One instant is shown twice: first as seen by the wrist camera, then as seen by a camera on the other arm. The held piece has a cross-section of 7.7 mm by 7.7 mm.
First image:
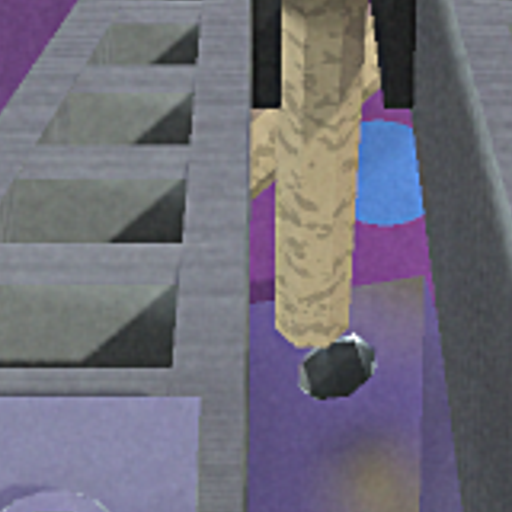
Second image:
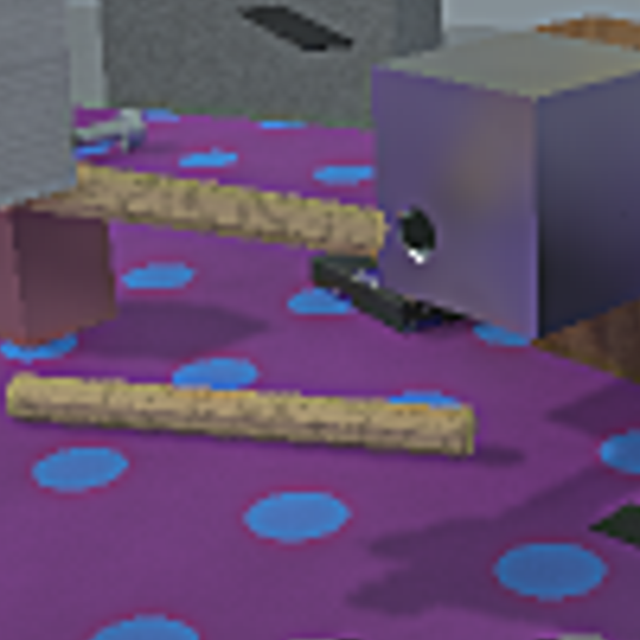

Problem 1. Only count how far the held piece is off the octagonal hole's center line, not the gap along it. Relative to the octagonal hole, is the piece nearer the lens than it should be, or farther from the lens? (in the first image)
Nearer

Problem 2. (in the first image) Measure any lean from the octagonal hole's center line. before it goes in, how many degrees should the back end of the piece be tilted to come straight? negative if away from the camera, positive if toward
-23°

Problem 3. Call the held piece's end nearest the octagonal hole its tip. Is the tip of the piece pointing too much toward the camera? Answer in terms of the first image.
No

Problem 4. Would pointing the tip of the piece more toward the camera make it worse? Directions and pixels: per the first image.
No

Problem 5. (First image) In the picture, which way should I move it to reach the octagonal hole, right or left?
right

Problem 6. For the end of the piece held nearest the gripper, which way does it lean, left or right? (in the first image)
right

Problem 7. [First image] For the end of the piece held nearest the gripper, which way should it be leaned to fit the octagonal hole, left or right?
left

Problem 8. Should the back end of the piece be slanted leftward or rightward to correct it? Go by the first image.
It should be slanted leftward.
